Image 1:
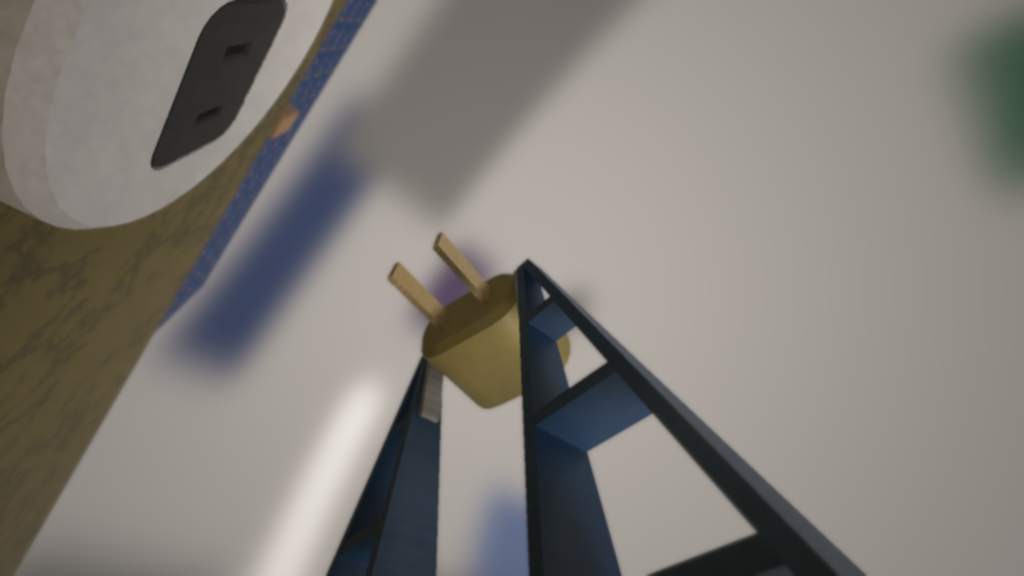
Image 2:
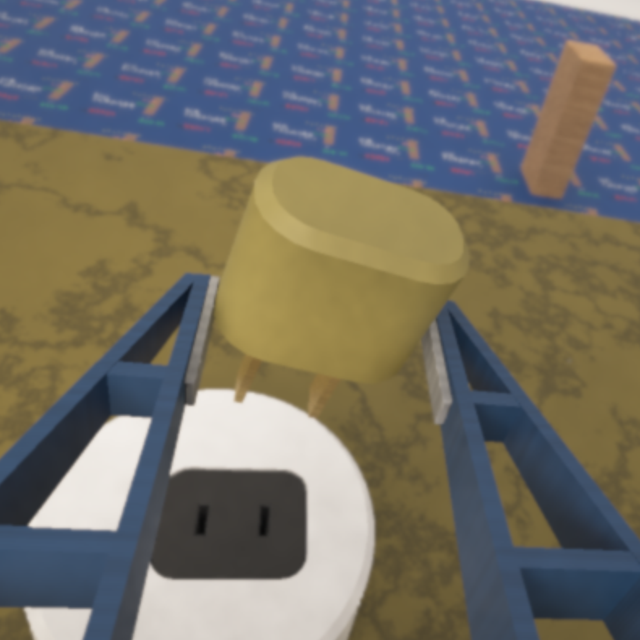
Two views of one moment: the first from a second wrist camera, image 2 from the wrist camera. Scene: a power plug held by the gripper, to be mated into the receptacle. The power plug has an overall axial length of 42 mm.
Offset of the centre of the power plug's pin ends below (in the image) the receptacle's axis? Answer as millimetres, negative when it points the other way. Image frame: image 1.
+5.7
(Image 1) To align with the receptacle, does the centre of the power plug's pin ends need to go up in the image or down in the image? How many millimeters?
Up, 5.7 mm
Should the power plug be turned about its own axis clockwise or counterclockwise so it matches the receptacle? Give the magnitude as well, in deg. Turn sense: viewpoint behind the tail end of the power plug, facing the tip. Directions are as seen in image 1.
Counterclockwise, 2°
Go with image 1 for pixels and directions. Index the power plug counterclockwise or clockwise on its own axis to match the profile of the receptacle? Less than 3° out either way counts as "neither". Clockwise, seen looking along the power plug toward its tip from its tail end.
neither
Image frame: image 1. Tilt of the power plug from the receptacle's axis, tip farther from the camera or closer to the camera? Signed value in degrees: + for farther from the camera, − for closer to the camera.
-1
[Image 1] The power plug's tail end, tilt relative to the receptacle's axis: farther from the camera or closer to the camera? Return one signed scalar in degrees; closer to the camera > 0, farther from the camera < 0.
-1
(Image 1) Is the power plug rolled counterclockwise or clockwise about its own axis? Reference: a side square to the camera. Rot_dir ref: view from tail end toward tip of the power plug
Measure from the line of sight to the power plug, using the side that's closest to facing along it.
Counterclockwise
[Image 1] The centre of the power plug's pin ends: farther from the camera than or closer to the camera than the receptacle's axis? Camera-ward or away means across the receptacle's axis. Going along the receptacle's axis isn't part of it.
Farther
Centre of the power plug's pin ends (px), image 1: (413, 254)
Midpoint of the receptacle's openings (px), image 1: (222, 84)
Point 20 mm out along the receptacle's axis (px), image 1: (335, 165)
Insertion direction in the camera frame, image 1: [-0.73, -0.53, -0.44]
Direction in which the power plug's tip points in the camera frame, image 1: [-0.57, -0.69, -0.44]
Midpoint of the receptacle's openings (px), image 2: (233, 519)
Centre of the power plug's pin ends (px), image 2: (276, 396)
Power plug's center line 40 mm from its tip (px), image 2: (366, 221)
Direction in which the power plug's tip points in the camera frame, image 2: [-0.39, 0.71, 0.59]
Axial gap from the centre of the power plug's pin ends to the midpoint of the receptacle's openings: 41.5 mm
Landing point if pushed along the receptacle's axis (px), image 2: (258, 530)
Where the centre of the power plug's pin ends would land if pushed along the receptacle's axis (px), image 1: (203, 113)
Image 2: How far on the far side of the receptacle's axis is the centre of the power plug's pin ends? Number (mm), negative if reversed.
-2.2
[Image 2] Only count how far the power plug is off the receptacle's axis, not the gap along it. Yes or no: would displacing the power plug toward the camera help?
No
